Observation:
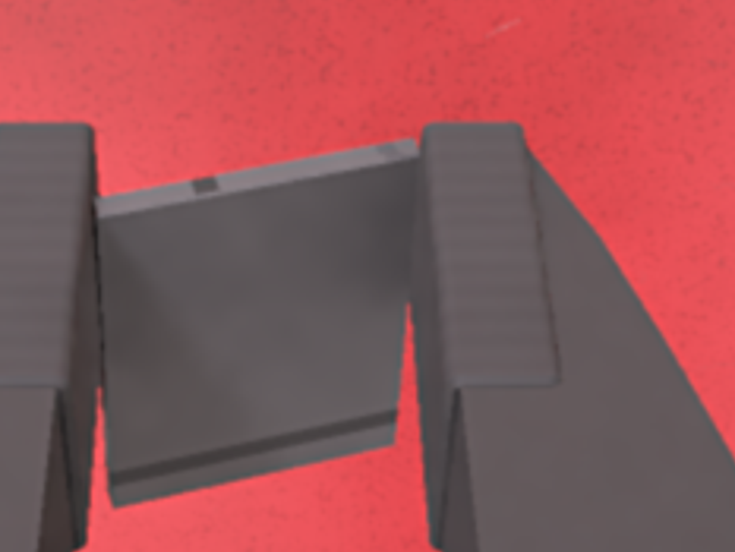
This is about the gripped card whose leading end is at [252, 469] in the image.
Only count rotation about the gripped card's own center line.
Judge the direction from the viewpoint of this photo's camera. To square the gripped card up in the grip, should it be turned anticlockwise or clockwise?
Clockwise
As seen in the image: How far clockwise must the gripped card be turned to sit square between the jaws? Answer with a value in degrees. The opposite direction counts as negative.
17
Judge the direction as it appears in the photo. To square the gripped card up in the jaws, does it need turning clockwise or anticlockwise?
Clockwise
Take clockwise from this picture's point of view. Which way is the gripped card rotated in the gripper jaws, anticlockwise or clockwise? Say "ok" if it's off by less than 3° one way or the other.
Anticlockwise
